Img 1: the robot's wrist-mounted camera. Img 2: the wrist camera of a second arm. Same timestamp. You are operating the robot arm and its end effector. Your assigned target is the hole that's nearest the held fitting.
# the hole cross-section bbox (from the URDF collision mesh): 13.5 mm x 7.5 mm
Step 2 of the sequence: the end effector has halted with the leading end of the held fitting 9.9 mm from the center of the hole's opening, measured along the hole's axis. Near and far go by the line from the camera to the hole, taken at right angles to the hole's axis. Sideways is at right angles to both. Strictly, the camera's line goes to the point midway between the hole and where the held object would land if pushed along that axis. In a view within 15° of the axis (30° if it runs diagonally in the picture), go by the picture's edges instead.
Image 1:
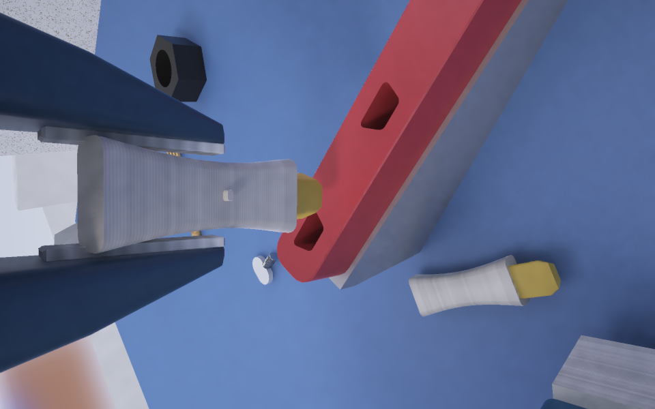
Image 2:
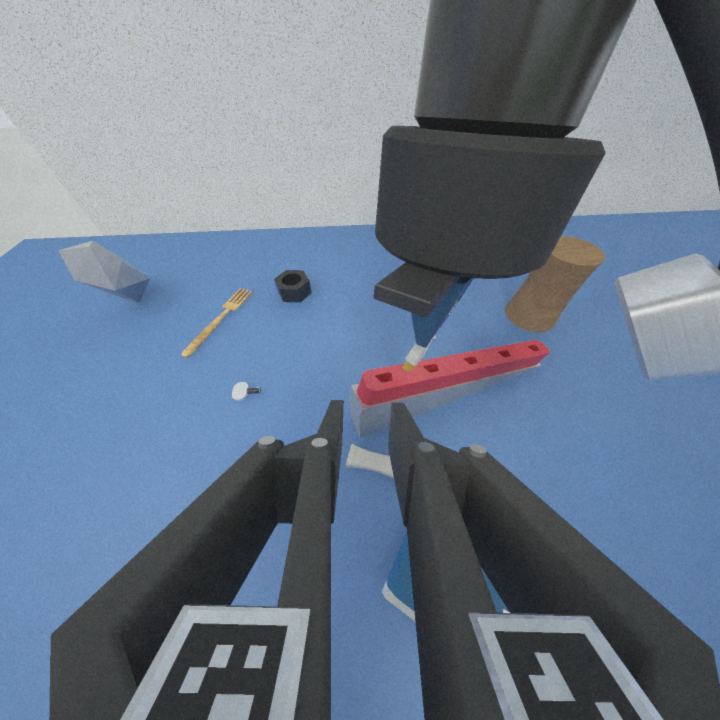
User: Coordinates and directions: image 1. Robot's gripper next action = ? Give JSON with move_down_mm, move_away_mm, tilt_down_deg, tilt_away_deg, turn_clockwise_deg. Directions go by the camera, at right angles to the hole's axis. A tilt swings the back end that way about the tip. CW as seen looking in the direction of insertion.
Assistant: {"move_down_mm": 10.5, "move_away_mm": 10.1, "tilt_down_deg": -2, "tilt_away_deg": 1, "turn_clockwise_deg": 34}
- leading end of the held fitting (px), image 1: x=315, y=196
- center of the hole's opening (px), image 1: x=309, y=232
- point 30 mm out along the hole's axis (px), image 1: x=231, y=237
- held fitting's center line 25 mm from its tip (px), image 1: x=245, y=195
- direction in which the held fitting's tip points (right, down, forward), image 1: [0.58, -0.01, 0.81]
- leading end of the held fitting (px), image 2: x=408, y=367
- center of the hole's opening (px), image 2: x=385, y=377
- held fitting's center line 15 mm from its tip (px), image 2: x=416, y=353
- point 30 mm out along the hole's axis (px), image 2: x=399, y=347
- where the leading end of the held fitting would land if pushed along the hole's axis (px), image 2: x=403, y=376
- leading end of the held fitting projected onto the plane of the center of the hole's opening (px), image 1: x=336, y=197
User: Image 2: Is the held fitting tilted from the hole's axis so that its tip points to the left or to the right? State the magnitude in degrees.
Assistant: 1 deg left
